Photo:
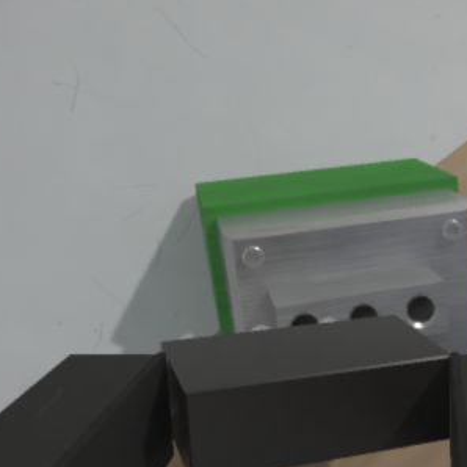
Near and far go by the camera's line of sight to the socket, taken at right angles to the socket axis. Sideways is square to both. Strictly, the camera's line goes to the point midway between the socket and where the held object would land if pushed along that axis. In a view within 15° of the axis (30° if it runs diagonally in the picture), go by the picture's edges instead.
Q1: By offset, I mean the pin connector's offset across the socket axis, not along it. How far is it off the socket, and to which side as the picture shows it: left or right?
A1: 18.3 mm to the left

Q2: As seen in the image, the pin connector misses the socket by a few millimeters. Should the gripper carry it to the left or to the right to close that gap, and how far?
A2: To the right, 18.3 mm

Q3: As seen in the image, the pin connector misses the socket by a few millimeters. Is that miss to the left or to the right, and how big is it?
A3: To the left, 18.3 mm

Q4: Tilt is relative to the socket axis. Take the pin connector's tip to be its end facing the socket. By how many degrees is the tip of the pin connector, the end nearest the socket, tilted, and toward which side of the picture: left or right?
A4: 6° to the left

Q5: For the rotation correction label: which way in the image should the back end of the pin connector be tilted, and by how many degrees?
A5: Left, 6°

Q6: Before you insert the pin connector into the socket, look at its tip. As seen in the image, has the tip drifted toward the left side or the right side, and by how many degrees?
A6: The left side, 6 degrees

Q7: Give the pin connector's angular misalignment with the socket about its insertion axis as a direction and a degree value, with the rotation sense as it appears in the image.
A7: clockwise 5 deg

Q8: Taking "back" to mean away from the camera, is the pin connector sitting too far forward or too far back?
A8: too far forward

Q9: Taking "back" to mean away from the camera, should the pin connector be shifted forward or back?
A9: back
